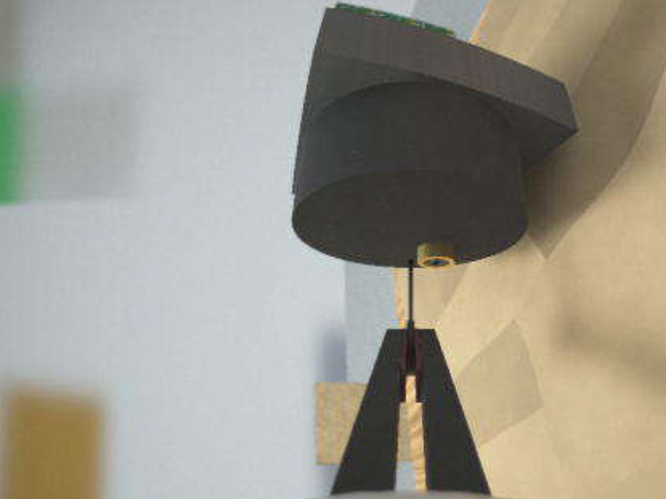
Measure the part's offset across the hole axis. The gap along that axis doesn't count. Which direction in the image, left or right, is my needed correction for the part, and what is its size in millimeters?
Right, 12.1 mm
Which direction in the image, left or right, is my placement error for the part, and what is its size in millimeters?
Left, 12.1 mm
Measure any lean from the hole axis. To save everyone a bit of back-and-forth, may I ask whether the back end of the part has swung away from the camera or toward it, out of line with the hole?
Toward
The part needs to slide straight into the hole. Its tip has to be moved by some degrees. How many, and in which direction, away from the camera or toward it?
5.5 degrees, toward the camera.
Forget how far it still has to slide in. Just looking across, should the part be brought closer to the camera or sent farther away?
farther away
